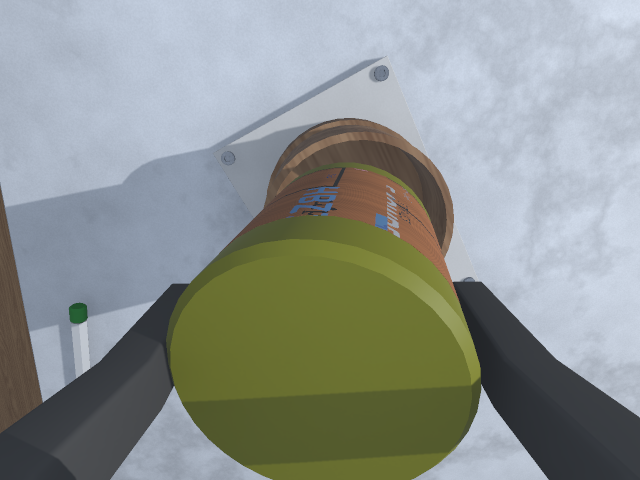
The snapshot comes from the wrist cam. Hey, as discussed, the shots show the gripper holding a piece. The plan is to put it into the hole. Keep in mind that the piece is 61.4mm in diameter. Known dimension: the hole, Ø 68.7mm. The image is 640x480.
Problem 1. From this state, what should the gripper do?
Tilt the piece's rear end 10 degrees to the right, pivoting on its leading end. Shift the piece 5.3 mm to the right. Then guide it straight in.
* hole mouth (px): [358, 231]
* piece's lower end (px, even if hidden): [347, 244]
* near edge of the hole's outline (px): [333, 144]
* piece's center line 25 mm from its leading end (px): [339, 277]
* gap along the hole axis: 7.4 mm
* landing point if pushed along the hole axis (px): [345, 237]
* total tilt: 11 degrees
